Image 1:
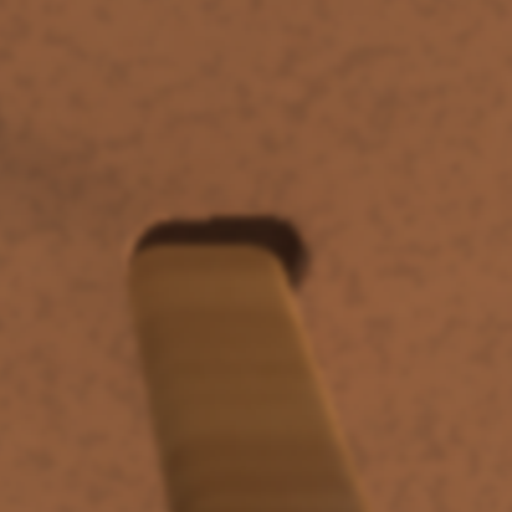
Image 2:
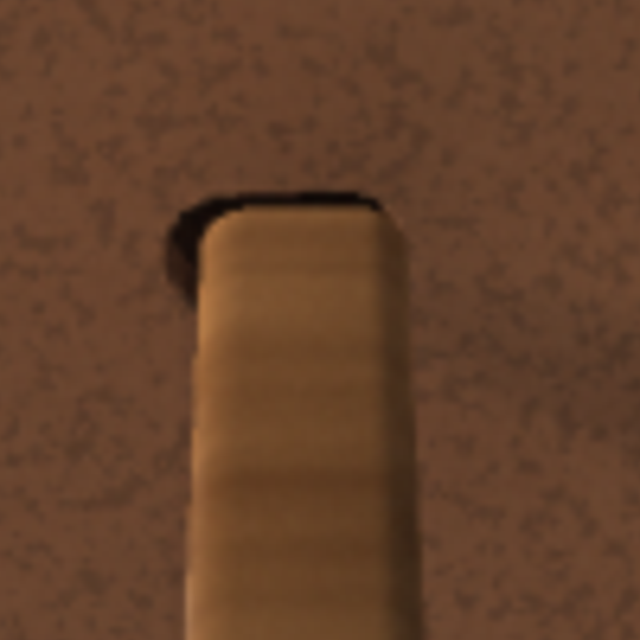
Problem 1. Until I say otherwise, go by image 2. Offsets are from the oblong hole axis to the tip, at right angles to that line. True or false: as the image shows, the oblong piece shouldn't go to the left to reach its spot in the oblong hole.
False
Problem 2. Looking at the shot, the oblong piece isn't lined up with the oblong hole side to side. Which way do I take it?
Left
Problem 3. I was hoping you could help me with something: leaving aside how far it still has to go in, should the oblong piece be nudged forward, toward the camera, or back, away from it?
back
